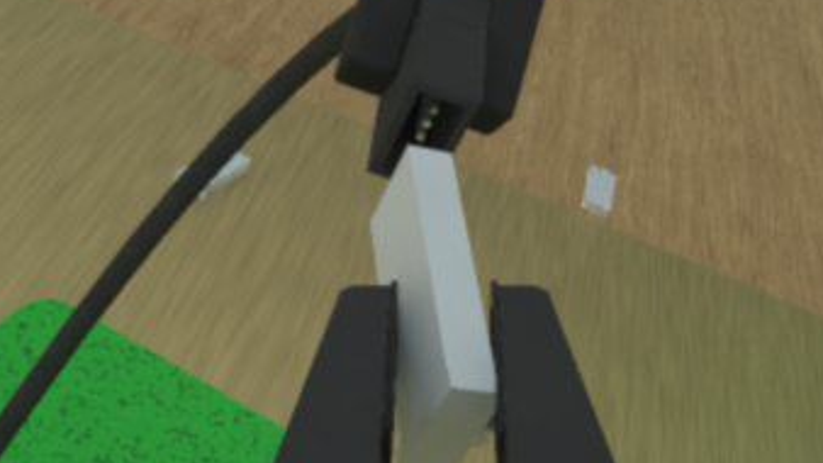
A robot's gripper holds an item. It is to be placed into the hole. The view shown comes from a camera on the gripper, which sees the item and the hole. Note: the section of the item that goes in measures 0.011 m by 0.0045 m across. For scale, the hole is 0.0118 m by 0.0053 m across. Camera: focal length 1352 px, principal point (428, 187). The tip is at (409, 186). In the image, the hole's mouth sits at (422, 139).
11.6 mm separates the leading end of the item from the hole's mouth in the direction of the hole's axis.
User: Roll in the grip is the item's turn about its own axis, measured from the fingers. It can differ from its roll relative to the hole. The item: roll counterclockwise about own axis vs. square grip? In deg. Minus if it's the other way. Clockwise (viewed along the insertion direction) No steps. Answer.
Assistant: -22
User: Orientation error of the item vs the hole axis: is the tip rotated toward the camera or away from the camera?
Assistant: toward
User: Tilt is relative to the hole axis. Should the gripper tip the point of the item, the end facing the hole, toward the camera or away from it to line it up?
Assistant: Away from it
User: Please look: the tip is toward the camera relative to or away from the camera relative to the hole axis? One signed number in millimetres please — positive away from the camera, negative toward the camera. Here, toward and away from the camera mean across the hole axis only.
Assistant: -3
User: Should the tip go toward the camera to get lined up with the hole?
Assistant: no
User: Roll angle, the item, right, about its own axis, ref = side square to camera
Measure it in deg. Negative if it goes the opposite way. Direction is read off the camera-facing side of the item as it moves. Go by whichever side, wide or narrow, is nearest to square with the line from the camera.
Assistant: +28
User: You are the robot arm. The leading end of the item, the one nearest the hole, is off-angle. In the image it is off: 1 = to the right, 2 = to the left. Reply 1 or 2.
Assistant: 2
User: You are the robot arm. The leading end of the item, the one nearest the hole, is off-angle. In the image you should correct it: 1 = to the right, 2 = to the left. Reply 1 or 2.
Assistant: 1
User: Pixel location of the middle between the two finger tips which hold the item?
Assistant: (444, 306)
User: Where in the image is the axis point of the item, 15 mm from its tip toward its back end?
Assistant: (428, 301)
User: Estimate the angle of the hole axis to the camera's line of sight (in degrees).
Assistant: 39
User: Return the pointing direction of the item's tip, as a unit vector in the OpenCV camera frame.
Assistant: [-0.13, -0.71, 0.69]
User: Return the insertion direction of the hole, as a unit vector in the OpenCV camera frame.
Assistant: [0.07, -0.65, 0.76]
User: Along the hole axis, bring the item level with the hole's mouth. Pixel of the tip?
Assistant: (418, 115)
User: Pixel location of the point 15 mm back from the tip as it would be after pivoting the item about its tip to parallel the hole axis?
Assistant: (395, 292)
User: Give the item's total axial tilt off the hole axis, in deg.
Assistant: 13
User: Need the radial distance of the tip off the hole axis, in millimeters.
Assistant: 3
